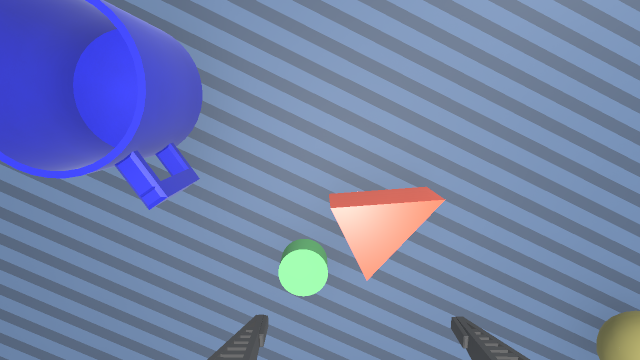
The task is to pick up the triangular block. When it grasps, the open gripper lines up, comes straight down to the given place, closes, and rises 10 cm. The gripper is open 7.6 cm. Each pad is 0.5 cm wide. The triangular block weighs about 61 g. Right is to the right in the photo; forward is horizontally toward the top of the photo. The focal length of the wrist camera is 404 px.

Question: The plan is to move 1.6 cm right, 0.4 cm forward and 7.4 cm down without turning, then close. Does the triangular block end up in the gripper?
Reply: No.

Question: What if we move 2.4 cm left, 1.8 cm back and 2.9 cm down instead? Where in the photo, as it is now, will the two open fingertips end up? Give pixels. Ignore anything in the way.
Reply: (227, 325) and (381, 326)

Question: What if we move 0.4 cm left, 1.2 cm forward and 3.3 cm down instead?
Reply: (268, 263) and (422, 265)
